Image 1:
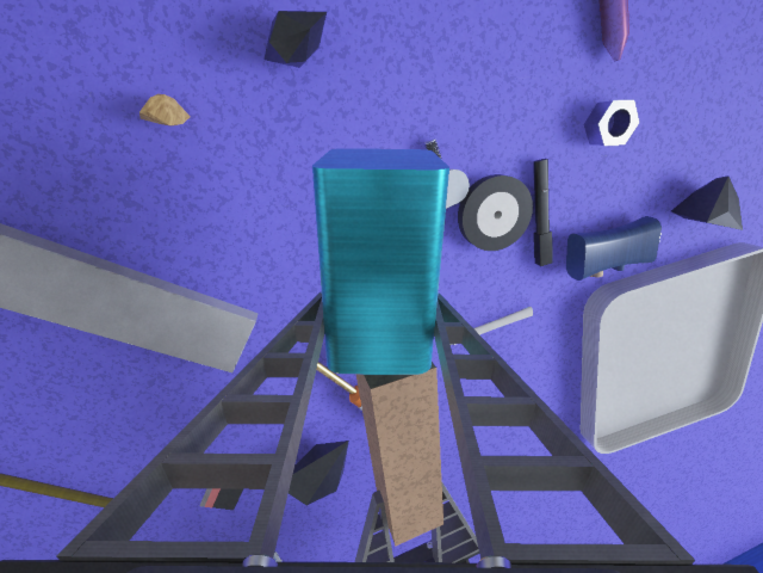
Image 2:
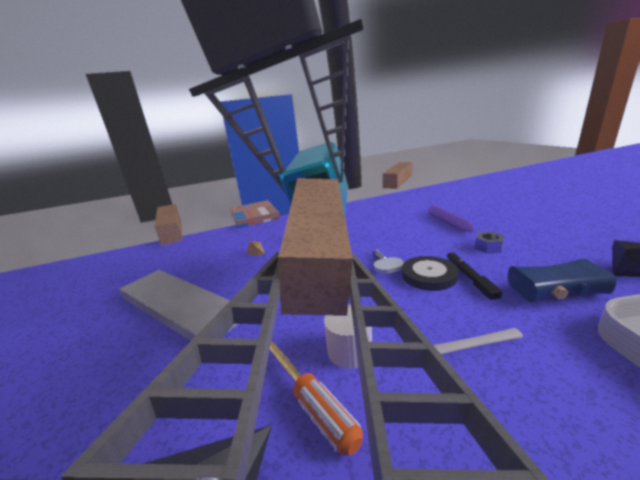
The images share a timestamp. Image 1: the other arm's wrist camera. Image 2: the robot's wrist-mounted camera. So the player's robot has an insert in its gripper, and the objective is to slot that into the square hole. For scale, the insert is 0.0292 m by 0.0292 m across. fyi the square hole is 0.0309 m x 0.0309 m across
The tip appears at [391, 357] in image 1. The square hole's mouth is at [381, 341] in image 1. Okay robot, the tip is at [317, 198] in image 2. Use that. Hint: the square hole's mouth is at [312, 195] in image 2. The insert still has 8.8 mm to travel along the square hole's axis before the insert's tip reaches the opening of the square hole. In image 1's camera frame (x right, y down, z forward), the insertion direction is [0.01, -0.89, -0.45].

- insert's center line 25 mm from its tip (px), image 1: [396, 399]
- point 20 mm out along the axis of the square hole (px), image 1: [380, 377]
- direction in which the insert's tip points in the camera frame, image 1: [-0.11, -0.89, -0.45]
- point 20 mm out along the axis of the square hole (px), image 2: [309, 205]
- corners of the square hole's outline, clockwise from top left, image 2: [287, 182], [325, 171], [337, 208], [301, 217]
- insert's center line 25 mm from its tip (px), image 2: [316, 210]
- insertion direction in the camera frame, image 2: [0.11, -0.48, 0.87]
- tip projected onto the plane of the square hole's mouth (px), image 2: [318, 194]
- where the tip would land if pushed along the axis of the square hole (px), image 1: [392, 341]
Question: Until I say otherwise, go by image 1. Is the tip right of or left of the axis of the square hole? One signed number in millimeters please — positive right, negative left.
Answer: +5
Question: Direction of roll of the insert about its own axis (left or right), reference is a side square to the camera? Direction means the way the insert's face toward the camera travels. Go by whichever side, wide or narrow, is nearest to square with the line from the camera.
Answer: right
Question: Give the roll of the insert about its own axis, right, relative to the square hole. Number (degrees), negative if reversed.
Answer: +20
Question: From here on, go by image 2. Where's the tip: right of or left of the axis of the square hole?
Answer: right
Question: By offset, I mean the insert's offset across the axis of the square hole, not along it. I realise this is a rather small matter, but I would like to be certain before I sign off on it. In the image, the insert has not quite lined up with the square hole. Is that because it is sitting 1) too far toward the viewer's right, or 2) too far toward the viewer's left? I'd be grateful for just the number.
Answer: 1
